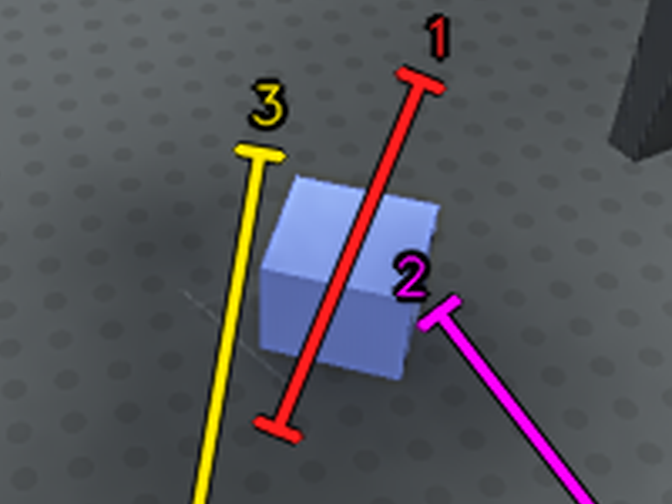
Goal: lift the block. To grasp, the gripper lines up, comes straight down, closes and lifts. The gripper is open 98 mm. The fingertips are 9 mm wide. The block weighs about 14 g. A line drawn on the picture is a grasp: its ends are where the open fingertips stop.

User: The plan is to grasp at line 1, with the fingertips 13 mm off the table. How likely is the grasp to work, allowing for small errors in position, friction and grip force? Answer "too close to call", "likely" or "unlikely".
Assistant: likely
